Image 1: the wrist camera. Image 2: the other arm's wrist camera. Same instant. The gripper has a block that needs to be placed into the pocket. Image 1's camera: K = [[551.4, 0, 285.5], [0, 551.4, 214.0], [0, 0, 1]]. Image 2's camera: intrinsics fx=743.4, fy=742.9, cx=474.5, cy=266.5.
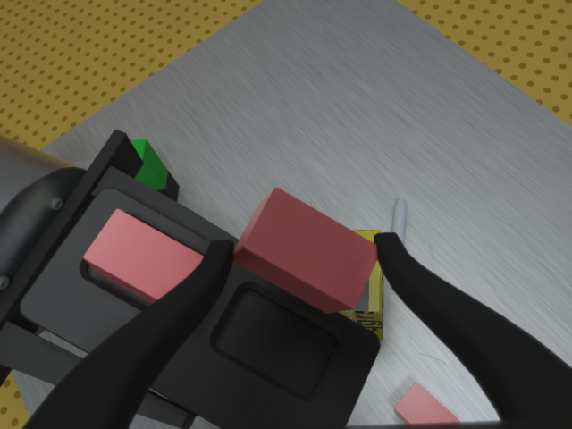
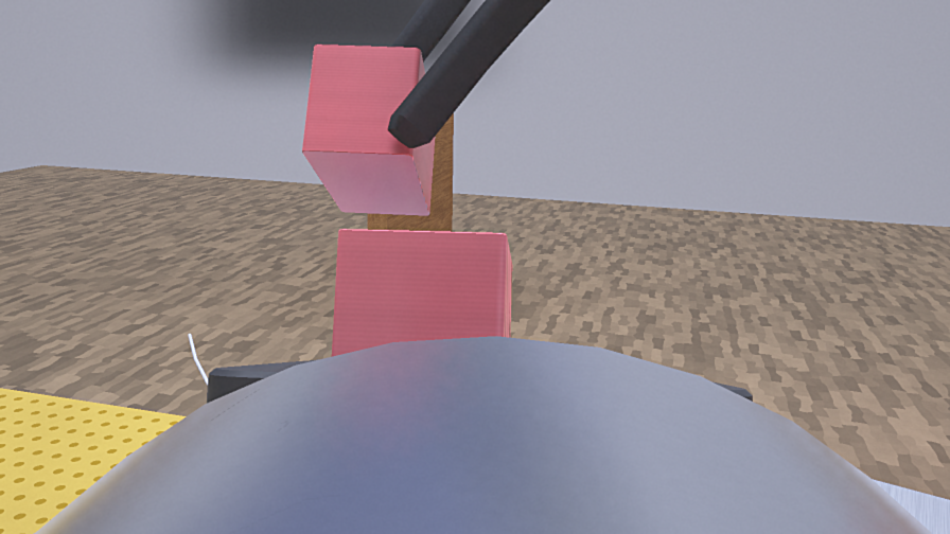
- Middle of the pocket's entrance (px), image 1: [278, 340]
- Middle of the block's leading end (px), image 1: [293, 259]
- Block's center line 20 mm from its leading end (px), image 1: [314, 247]
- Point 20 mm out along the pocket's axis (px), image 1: [287, 334]
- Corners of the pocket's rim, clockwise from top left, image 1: [245, 283], [341, 337], [312, 399], [212, 343]
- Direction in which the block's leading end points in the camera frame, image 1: [-0.27, 0.23, 0.93]
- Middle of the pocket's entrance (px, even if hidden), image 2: [465, 359]
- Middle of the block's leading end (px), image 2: [372, 187]
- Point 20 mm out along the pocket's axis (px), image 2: [469, 259]
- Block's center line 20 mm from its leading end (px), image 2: [381, 91]
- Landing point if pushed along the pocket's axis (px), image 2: [364, 356]
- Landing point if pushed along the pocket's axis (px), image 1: [277, 280]

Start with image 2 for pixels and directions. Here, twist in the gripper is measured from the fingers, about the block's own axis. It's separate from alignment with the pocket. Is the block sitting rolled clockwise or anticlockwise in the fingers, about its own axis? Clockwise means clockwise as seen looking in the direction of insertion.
Clockwise

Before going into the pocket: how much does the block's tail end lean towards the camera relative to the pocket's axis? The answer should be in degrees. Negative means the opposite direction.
-8

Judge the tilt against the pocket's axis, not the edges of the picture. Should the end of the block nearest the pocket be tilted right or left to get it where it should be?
right

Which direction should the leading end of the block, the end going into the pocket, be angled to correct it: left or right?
right

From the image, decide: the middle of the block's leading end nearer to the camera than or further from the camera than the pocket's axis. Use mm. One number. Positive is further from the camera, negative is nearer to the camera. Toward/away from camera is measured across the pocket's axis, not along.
-7.2

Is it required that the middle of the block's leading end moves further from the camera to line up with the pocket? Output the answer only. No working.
Yes

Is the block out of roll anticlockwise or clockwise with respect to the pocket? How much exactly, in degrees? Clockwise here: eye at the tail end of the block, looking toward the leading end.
Anticlockwise, 2°

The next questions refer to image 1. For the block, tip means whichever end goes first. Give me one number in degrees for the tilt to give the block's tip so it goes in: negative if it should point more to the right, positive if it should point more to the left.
-7°

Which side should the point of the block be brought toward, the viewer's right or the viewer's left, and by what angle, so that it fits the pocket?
The viewer's right, 7°
